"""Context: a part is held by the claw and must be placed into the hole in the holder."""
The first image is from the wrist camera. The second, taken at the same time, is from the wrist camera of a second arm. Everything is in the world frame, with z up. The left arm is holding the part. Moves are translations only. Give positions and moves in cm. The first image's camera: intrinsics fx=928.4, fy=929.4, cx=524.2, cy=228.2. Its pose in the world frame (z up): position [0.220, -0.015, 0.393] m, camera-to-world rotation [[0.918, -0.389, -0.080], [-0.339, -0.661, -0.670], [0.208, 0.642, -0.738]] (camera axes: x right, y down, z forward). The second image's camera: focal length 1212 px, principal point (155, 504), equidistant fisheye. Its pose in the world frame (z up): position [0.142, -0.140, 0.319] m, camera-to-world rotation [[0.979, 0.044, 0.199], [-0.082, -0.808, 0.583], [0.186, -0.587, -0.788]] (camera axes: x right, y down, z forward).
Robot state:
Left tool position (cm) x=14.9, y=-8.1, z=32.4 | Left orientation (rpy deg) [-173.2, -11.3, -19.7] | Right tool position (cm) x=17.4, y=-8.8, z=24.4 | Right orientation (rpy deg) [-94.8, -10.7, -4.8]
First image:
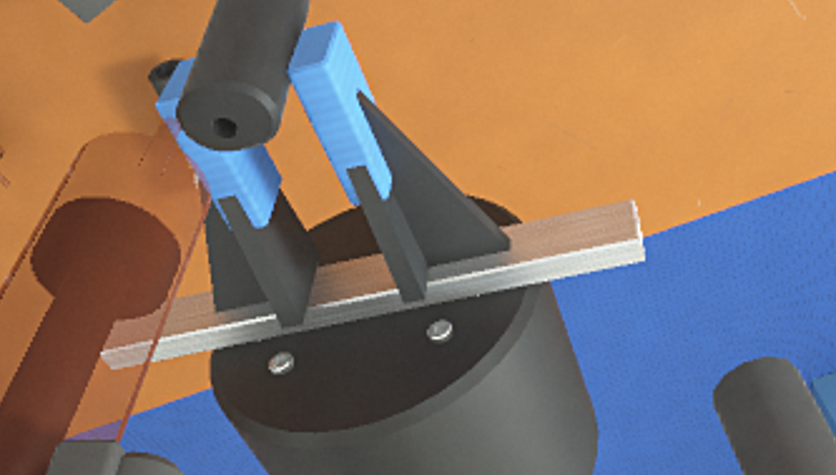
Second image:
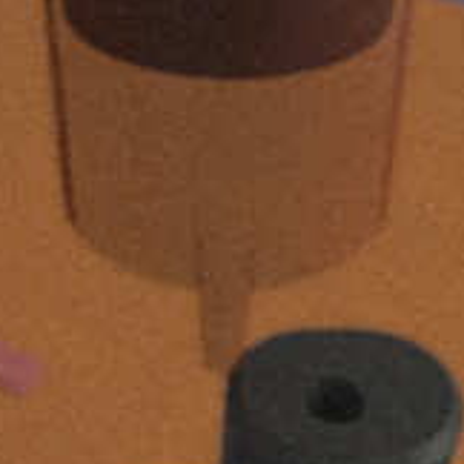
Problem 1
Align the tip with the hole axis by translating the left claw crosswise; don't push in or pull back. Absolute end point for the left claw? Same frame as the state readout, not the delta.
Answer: x=15.6, y=-8.5, z=32.5

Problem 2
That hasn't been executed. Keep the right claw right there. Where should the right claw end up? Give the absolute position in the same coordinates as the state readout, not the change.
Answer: x=17.4, y=-8.8, z=24.4
